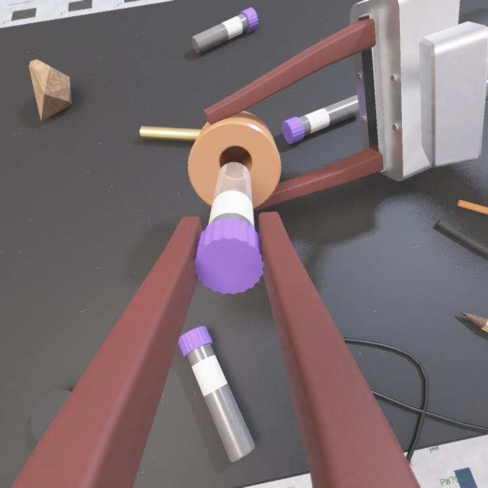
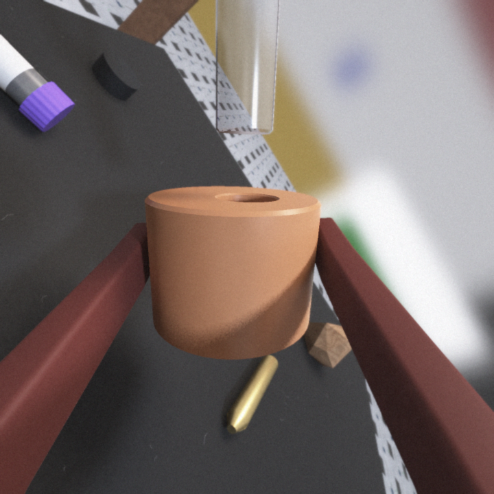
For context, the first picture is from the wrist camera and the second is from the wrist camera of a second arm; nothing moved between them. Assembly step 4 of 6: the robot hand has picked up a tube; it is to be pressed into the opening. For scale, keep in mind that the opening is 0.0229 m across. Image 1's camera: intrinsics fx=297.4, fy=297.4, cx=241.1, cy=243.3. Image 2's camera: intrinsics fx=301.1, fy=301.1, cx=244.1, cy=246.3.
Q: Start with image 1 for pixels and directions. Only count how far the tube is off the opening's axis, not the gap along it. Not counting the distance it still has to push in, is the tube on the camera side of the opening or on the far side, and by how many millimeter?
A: On the far side, 2.2 mm.
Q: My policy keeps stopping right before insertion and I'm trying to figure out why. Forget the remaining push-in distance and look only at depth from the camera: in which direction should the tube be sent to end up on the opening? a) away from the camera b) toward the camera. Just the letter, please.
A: b
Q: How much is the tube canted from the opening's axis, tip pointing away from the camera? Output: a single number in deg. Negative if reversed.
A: 0
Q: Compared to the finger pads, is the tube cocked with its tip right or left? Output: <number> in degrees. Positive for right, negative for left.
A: 0
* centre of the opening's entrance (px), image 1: [235, 163]
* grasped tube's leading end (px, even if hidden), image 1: [234, 177]
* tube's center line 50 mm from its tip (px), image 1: [232, 212]
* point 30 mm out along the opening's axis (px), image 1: [234, 178]
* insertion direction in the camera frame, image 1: [0.00, -0.53, 0.85]
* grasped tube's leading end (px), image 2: [244, 132]
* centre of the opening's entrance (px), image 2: [247, 197]
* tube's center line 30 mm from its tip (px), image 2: [246, 35]
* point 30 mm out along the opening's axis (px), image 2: [250, 110]
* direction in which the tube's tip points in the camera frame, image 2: [-0.03, 0.95, 0.30]
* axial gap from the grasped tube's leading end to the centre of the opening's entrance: 22.7 mm
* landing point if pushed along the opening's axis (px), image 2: [242, 196]
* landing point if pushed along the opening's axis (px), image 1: [234, 166]
